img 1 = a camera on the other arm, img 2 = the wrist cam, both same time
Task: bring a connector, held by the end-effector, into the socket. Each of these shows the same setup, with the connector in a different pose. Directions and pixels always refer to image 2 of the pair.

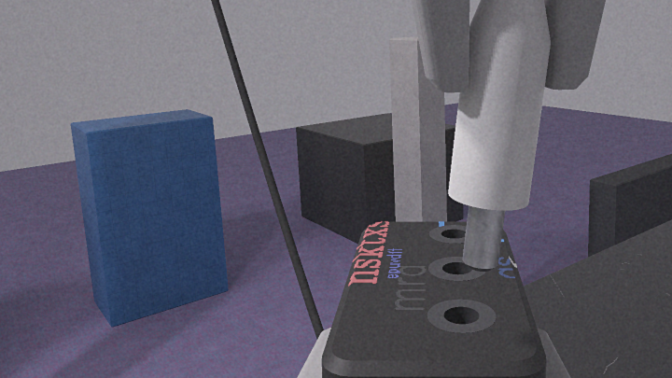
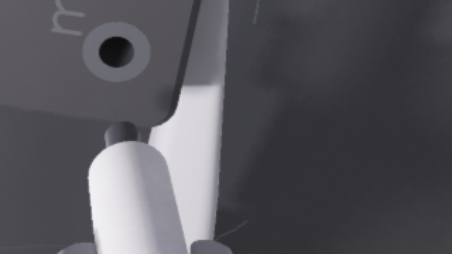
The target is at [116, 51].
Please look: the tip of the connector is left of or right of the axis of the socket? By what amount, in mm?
Right, 1.1 mm

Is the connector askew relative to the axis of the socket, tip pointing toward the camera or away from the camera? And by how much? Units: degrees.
Toward, 0.4 deg

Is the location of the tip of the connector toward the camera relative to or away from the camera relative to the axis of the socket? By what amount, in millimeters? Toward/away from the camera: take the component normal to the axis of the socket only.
Away, 7.9 mm

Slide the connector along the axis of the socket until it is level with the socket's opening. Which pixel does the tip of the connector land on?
[122, 92]

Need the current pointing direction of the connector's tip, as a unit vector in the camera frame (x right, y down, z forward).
[-0.12, -0.38, 0.91]

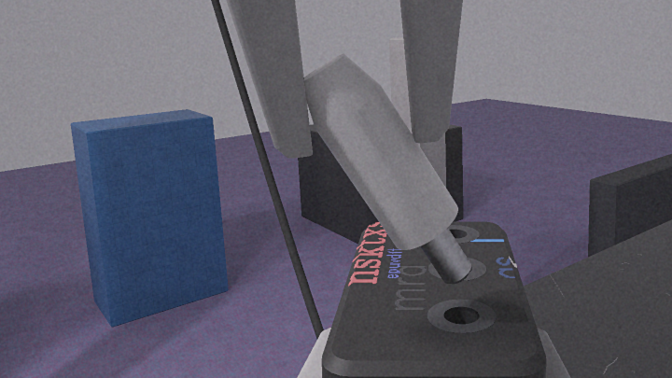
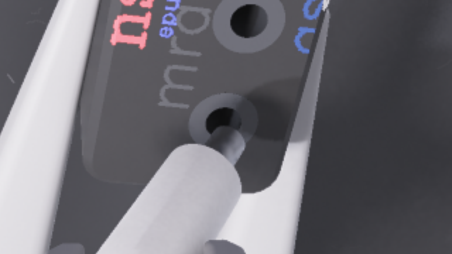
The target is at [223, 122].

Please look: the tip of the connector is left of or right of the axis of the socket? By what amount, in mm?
Right, 0.4 mm

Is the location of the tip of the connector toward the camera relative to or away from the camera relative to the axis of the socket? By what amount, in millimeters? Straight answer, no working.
Toward, 1.5 mm

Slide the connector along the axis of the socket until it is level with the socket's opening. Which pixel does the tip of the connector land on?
[223, 114]

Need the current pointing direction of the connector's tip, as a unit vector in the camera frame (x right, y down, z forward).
[0.43, -0.37, 0.82]

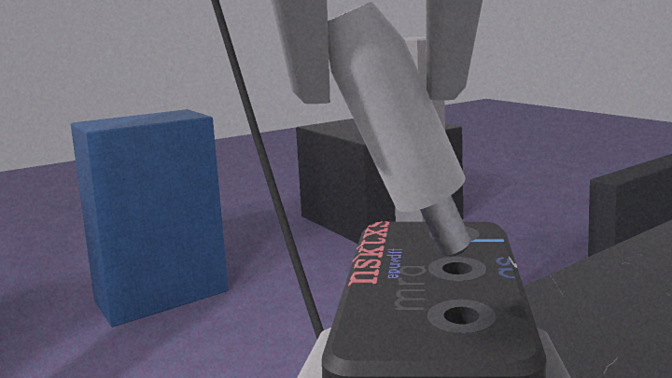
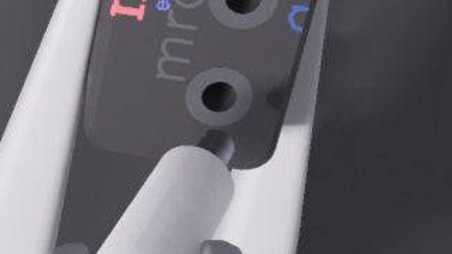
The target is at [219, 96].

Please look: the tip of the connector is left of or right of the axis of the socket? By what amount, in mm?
Left, 1.1 mm

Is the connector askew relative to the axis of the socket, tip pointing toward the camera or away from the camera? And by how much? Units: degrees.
Away, 4.6 deg

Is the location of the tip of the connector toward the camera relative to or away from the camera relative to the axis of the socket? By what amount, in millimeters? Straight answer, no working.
Away, 0.6 mm

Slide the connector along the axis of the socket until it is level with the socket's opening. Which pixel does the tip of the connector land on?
[213, 100]

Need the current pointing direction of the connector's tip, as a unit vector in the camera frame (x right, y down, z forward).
[0.38, -0.34, 0.86]
